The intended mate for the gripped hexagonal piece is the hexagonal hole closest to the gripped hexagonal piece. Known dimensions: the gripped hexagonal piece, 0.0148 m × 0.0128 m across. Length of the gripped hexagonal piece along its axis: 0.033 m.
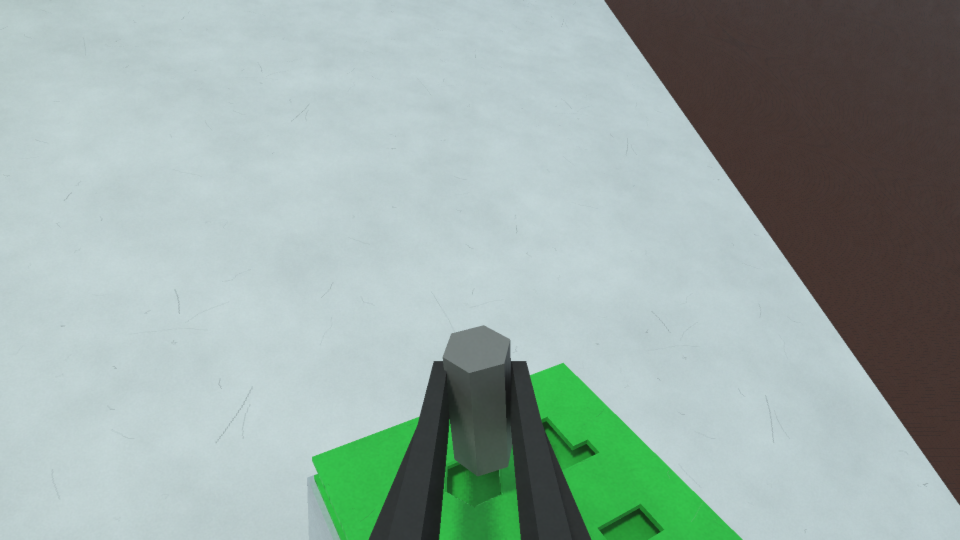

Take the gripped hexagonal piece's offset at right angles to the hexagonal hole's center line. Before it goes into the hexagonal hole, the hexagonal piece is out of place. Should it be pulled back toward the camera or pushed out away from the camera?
Pushed out
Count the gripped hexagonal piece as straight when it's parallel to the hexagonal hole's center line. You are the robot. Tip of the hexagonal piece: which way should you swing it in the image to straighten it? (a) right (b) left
b
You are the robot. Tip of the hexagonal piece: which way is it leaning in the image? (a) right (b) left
a
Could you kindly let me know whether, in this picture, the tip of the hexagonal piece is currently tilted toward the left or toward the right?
The tip is tilted toward the right.
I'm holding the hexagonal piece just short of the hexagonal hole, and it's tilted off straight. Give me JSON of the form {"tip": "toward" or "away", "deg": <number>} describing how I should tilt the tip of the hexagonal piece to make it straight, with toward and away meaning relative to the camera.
{"tip": "toward", "deg": 3}
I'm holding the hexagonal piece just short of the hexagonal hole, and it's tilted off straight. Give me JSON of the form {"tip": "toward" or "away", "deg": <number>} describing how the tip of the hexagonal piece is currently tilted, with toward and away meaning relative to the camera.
{"tip": "away", "deg": 3}
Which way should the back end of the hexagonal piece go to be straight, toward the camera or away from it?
Away from the camera, by 3°.
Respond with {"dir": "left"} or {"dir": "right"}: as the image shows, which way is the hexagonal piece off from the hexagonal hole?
{"dir": "right"}
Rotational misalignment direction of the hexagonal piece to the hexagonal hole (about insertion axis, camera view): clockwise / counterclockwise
clockwise
